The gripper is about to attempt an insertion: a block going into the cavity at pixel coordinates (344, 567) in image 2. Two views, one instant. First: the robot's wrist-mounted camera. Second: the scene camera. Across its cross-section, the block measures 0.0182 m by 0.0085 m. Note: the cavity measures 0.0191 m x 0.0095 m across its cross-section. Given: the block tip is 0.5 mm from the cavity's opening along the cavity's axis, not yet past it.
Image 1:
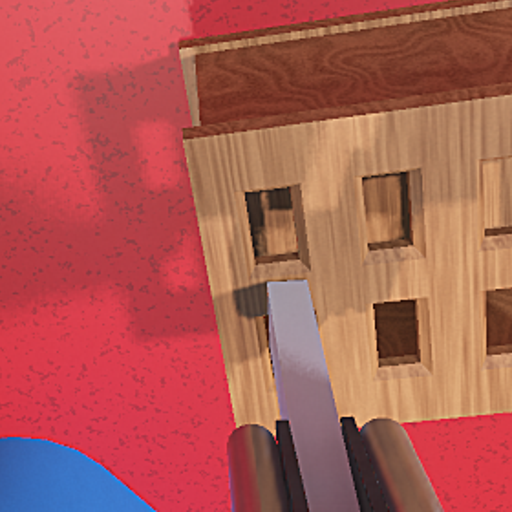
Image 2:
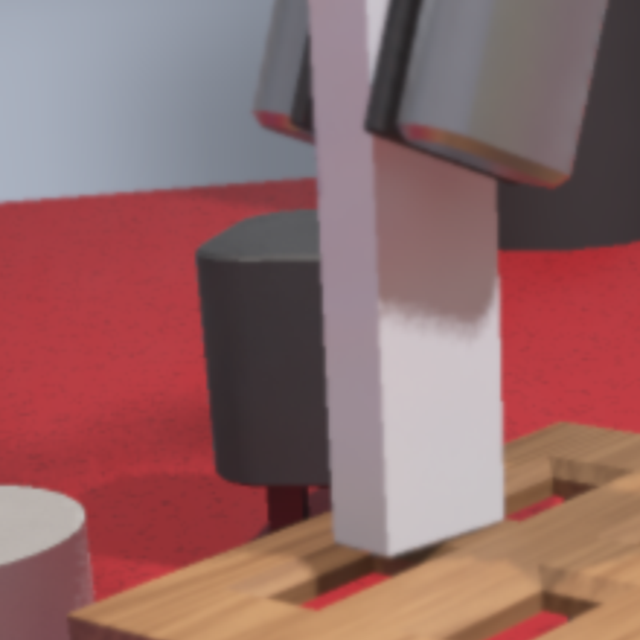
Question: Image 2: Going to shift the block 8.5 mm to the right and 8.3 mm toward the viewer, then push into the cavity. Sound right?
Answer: No. That move goes the wrong way. Twist the block 5° anticlockwise, as seen from its rear end. Shift the block 8.5 mm to the left and 8.3 mm toward the viewer. Then slide it straight in.

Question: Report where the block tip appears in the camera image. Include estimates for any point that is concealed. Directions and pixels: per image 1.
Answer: (287, 313)

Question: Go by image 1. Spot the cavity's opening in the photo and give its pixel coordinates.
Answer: (290, 352)

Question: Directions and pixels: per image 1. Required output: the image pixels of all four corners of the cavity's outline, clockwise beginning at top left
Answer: (264, 322), (307, 317), (315, 381), (274, 385)

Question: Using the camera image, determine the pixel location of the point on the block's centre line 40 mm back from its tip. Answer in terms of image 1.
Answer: (317, 472)

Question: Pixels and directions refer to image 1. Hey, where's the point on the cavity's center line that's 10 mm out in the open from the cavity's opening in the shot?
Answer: (297, 388)

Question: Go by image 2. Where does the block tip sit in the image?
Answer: (420, 533)

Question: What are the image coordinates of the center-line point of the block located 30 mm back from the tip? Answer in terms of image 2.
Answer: (411, 266)

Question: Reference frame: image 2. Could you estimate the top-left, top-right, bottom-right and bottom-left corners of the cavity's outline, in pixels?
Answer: (250, 585), (371, 536), (435, 549), (316, 601)

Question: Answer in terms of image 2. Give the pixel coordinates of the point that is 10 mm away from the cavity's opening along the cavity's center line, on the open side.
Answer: (338, 478)

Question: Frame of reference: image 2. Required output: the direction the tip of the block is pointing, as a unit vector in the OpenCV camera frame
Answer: [0.01, 0.96, 0.28]

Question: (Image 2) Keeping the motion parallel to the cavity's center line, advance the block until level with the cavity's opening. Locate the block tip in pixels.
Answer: (420, 538)

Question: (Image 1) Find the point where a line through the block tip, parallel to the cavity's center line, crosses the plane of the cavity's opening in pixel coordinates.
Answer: (287, 311)

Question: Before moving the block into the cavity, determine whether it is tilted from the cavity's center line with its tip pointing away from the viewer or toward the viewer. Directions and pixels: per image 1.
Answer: away
